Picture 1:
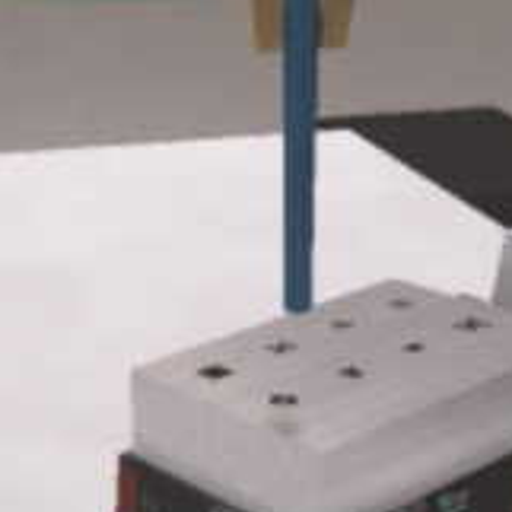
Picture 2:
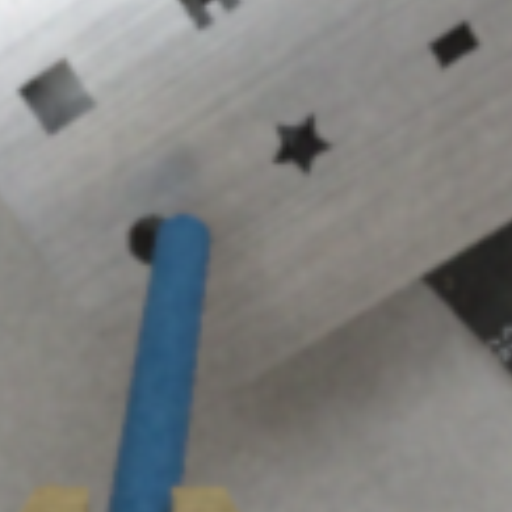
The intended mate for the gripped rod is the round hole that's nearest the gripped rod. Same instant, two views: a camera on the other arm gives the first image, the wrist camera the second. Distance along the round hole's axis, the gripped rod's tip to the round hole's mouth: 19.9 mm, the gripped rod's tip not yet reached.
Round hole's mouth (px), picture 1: (283, 400)
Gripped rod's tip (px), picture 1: (297, 305)
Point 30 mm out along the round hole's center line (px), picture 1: (289, 268)
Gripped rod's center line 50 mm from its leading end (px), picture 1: (300, 85)
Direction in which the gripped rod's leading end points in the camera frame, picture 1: [0.13, 0.72, 0.68]
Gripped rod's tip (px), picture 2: (183, 238)
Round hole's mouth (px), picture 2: (152, 240)
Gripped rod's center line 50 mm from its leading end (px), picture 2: (145, 499)
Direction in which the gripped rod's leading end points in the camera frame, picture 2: [0.10, -0.57, 0.82]
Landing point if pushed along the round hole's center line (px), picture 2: (179, 203)
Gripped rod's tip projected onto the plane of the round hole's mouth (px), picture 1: (293, 390)
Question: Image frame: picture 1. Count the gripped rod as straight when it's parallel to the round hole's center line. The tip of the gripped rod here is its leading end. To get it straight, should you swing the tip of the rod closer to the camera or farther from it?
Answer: closer
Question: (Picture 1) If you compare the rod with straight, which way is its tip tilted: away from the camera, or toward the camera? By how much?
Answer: Away from the camera, 16 degrees
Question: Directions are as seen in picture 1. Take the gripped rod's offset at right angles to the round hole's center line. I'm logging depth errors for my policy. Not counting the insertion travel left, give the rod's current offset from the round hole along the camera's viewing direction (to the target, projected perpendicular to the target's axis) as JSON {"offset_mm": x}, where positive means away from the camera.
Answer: {"offset_mm": 5}
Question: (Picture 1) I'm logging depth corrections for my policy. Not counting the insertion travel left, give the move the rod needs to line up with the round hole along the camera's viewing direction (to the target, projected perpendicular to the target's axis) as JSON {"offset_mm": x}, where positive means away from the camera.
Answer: {"offset_mm": -5}
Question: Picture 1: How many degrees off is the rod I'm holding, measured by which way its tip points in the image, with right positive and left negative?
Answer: 2°
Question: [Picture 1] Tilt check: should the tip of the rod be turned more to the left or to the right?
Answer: left
